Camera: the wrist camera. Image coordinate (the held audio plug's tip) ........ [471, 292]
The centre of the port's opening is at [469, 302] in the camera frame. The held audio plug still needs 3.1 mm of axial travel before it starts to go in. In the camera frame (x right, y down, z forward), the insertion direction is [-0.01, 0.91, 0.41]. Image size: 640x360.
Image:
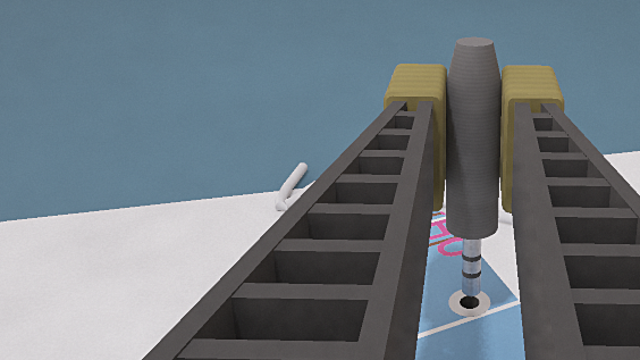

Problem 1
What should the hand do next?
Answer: Tilt the held audio plug's top 5° towards the camera, pivoting on its tip. Shift the held audio plug 1 mm away from the camera. Then push it straight in.
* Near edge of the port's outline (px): [469, 309]
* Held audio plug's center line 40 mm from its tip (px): [474, 89]
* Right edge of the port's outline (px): [479, 302]
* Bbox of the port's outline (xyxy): [459, 295, 479, 309]
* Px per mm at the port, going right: 5.3
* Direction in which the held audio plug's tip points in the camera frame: [-0.01, 0.94, 0.33]
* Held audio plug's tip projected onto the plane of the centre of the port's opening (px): [470, 306]
